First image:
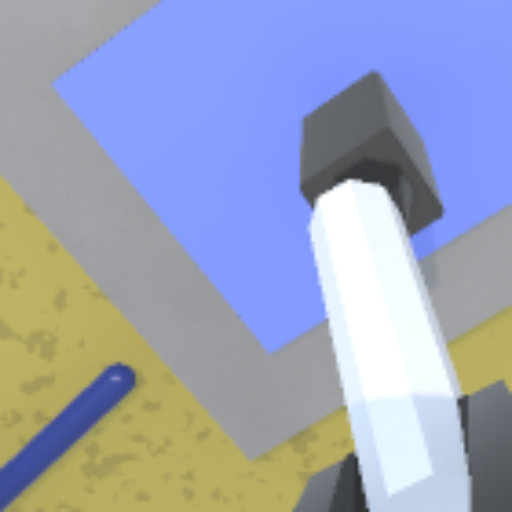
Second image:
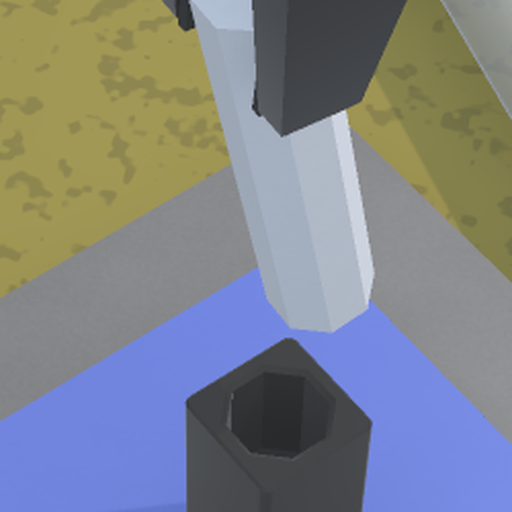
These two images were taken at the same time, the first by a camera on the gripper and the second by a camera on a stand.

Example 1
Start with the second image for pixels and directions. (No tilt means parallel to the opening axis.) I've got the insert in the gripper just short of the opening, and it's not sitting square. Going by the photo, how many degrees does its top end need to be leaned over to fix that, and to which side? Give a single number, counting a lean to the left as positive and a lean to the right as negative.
-8°
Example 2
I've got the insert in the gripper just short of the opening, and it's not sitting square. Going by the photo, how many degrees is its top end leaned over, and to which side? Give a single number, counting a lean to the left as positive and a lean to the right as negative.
8°
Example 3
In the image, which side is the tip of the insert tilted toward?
Right
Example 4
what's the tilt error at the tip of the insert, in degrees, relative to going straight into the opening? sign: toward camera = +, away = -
-7°
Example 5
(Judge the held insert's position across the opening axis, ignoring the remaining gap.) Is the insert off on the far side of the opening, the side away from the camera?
Yes
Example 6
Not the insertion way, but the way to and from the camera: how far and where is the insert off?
4 mm too far from the camera
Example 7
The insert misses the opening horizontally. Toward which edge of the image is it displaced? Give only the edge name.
right
